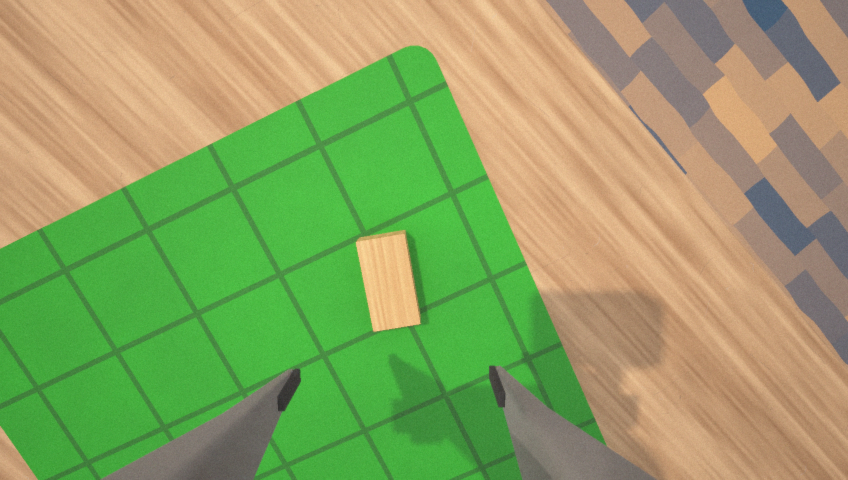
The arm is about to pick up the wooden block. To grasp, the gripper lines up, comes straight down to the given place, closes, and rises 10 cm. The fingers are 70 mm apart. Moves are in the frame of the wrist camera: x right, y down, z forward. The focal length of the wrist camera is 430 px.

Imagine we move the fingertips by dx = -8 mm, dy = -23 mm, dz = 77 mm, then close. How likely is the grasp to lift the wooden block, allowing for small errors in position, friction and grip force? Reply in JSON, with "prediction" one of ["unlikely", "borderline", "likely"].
{"prediction": "likely"}

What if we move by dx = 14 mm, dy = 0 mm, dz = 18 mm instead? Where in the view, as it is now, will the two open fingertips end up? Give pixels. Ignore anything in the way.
(346, 361) and (516, 358)

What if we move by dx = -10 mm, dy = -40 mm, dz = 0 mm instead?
(272, 266) and (460, 263)

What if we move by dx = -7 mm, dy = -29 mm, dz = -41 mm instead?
(231, 315) and (484, 311)

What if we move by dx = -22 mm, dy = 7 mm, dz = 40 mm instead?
(278, 363) and (429, 361)

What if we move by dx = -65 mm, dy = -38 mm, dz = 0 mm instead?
(126, 273) and (315, 270)

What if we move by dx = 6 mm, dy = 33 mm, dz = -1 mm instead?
(315, 465) and (504, 462)
